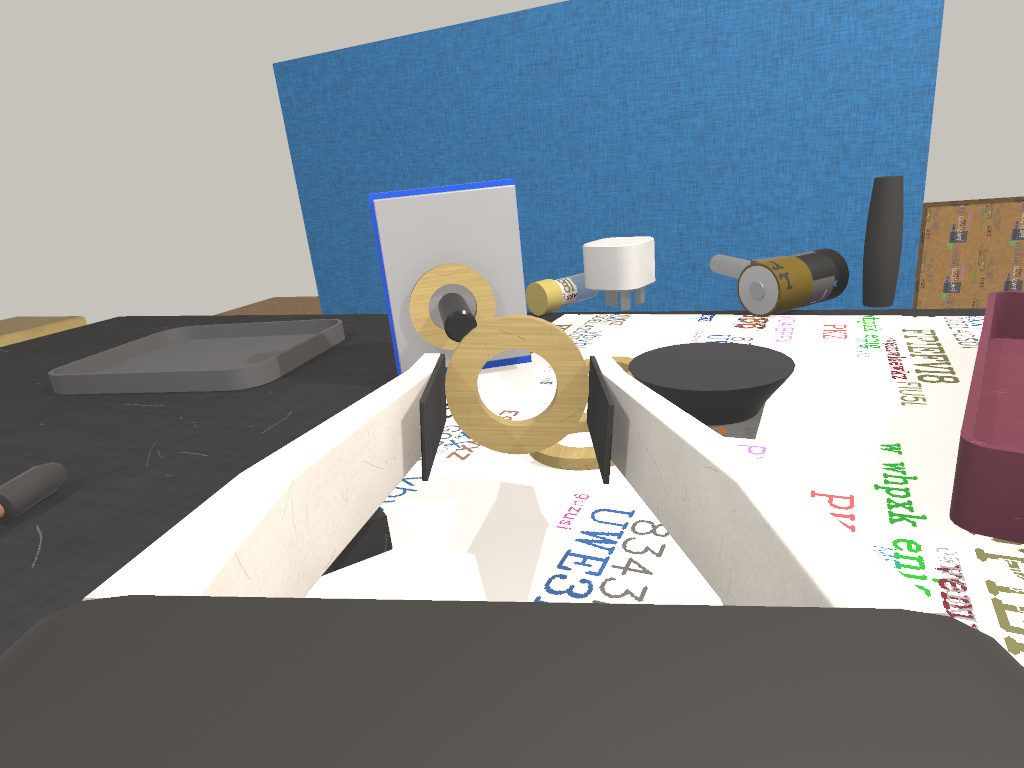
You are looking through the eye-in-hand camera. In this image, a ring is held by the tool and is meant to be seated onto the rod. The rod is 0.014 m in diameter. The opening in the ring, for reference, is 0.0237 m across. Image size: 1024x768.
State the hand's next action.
Tilt the ring's tail end 10 degrees right, pivoting on its leading end. Shift the ring 9.2 mm left. Then slide it straight on.
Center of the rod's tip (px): [460, 327]
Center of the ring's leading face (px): [517, 383]
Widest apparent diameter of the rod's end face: 27 px
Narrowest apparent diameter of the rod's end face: 26 px
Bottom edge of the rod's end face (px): [461, 340]
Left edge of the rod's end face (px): [447, 327]
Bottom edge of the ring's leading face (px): [516, 448]
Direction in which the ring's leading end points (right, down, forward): [0.01, -0.31, 0.95]
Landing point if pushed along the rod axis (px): [482, 324]
